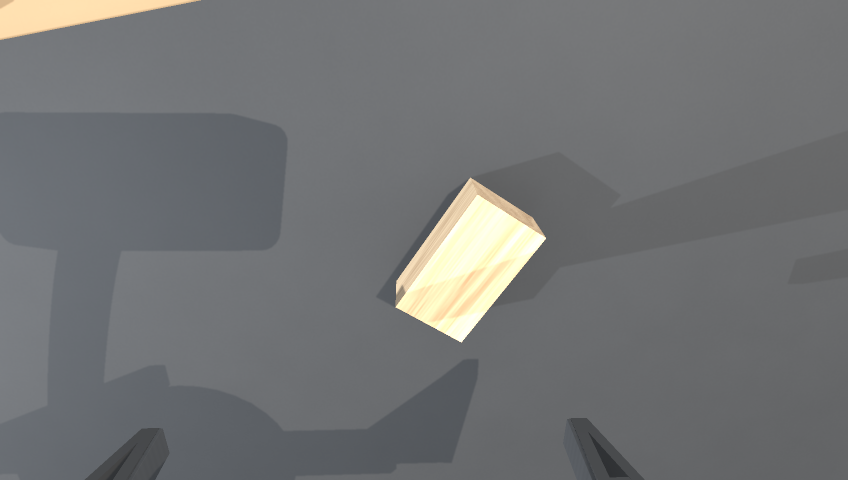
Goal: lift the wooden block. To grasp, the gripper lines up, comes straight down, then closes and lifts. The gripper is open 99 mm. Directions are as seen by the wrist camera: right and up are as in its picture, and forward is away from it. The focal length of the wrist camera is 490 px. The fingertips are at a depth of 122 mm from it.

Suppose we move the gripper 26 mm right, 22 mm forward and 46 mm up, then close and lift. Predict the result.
It's held firmly, and lifts cleanly.

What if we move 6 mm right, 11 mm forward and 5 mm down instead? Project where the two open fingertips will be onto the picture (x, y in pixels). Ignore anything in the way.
(210, 439) and (573, 431)

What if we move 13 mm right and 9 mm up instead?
(221, 405) and (617, 397)
